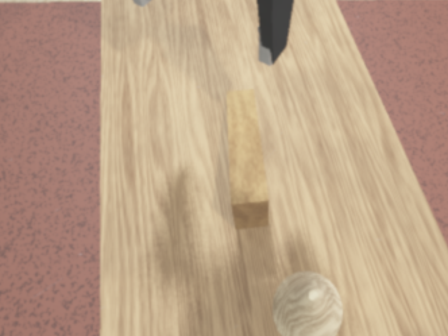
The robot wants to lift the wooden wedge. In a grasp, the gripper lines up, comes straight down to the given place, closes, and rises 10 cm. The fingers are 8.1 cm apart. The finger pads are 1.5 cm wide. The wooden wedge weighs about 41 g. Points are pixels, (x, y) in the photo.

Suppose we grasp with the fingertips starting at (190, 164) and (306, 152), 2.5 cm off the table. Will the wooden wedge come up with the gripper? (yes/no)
yes
